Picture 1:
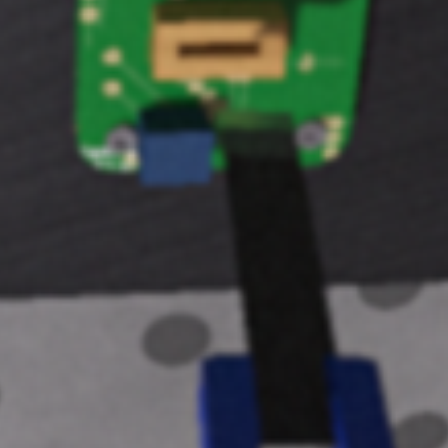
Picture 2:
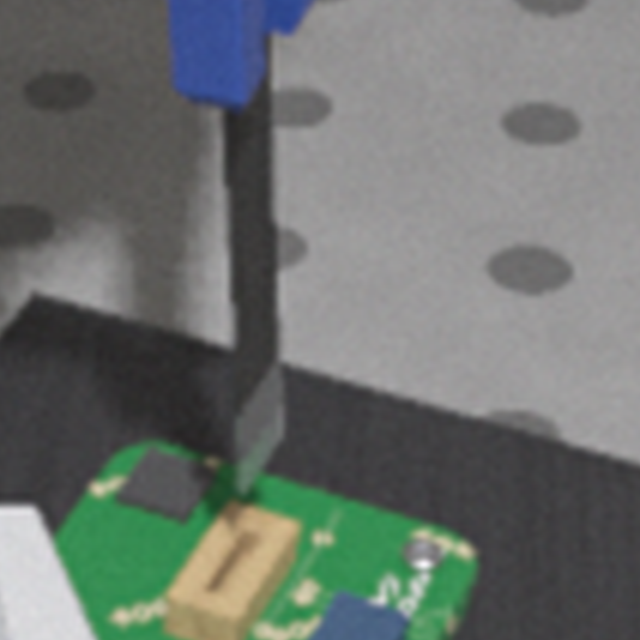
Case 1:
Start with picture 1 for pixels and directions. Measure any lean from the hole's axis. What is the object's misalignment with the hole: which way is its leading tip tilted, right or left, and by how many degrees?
Right, 4 degrees
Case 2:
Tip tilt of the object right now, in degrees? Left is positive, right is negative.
-4°
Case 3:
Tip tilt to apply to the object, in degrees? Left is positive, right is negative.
+4°
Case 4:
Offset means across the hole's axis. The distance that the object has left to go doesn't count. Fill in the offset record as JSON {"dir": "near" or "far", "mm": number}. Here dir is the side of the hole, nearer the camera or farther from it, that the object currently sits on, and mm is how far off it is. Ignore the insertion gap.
{"dir": "far", "mm": 1.9}
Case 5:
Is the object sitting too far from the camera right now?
Yes
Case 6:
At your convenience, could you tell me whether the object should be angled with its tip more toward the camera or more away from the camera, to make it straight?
Toward
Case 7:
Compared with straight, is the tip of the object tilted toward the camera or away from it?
The tip is tilted 5° away from the camera.
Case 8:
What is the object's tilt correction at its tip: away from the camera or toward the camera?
The tip needs 5° toward the camera.
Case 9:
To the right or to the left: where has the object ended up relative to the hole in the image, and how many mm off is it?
To the right, 1.7 mm
